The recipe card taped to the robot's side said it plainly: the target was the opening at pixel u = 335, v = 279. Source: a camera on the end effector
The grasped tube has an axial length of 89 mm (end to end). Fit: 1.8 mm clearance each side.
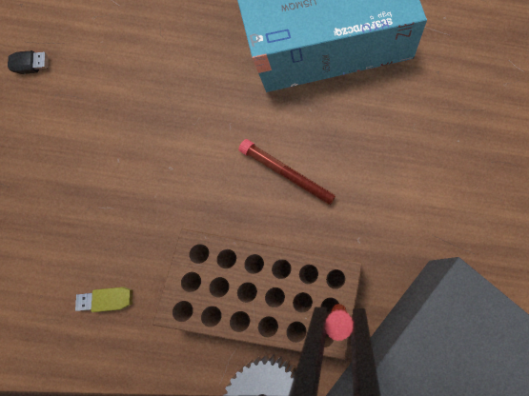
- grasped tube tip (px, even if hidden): (339, 311)
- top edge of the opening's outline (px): (336, 269)
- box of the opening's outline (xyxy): [326, 269, 345, 289]
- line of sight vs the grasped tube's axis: 4°
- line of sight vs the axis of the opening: 1°
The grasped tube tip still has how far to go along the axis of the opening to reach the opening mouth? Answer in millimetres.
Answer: Unclear when looking along the axis: about 0 to 25 mm. A look from the side would settle it.
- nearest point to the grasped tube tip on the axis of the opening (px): (335, 279)
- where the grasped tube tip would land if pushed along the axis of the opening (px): (339, 310)
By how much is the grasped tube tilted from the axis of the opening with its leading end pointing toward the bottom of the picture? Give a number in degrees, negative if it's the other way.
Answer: 2
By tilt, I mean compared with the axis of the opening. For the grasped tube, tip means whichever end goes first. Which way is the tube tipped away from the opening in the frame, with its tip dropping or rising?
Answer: dropping
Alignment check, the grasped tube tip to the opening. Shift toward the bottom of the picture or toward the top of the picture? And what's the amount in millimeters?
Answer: 20.5 mm up
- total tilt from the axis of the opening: 2°
